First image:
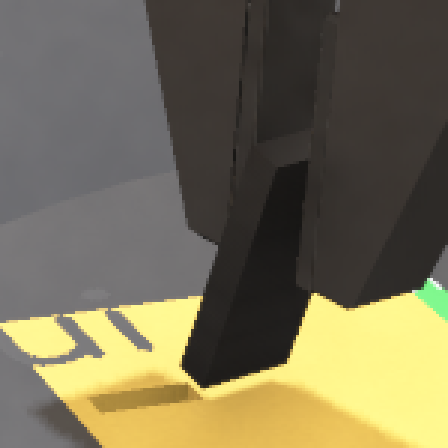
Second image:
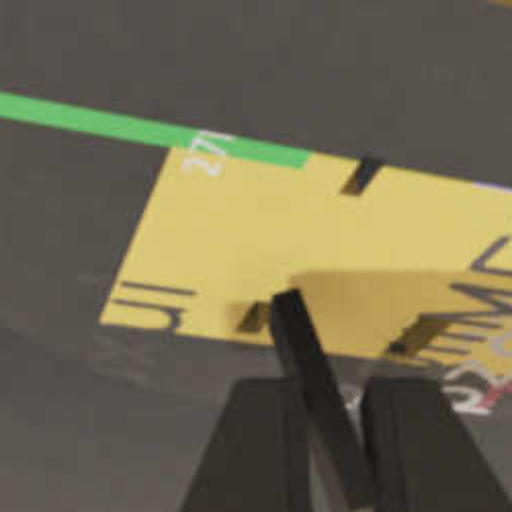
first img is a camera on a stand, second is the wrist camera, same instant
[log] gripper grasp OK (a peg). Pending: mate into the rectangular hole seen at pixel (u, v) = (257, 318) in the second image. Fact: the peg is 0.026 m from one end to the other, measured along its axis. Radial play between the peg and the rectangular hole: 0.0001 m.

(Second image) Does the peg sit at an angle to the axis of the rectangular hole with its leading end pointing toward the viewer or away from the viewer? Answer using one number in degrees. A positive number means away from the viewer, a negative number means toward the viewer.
-1

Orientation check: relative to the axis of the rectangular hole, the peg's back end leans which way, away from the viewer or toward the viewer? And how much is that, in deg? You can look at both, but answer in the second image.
1° away
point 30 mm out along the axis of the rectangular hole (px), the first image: [166, 99]
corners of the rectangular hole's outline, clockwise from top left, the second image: [255, 299], [283, 303], [258, 335], [232, 332]
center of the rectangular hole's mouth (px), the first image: [144, 398]
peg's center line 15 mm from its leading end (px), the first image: [276, 239]
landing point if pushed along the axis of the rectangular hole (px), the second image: [282, 291]

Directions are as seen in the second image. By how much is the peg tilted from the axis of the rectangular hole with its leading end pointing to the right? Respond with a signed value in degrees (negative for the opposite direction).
-17

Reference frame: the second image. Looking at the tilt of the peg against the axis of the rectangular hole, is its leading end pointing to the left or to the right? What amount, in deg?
17° left
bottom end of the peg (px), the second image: [283, 308]
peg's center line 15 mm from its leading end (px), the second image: [325, 422]
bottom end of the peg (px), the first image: [233, 365]

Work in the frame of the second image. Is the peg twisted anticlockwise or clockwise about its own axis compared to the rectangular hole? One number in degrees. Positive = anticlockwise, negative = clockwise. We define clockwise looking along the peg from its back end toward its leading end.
17
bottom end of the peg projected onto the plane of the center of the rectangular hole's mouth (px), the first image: [231, 389]
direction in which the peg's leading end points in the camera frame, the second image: [-0.28, -0.71, 0.64]

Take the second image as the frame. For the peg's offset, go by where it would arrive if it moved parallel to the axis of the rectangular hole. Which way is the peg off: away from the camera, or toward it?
toward
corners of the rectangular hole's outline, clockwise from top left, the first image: [85, 396], [188, 382], [204, 399], [100, 413]

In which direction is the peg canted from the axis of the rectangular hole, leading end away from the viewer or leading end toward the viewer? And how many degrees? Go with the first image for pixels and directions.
13° away
